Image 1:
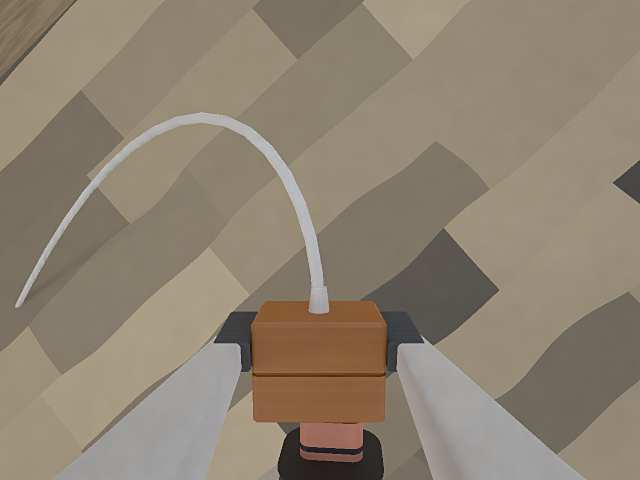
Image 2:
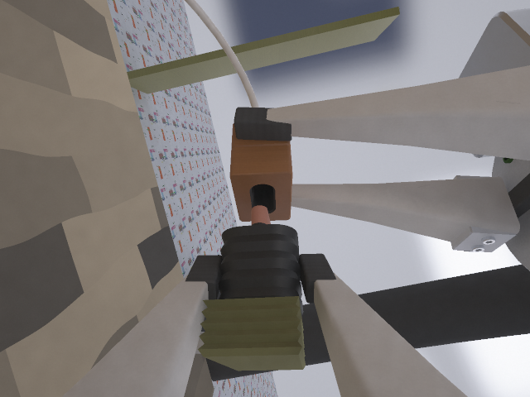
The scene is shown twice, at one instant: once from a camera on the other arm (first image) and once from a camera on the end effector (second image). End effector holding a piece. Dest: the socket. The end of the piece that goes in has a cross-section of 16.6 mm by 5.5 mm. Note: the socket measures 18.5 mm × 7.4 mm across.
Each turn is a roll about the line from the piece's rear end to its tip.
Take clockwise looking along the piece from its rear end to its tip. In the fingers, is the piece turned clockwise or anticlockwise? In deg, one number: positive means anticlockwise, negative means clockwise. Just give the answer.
8

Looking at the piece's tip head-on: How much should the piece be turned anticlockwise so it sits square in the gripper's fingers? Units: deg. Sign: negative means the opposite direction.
8

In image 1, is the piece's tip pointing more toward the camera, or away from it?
toward
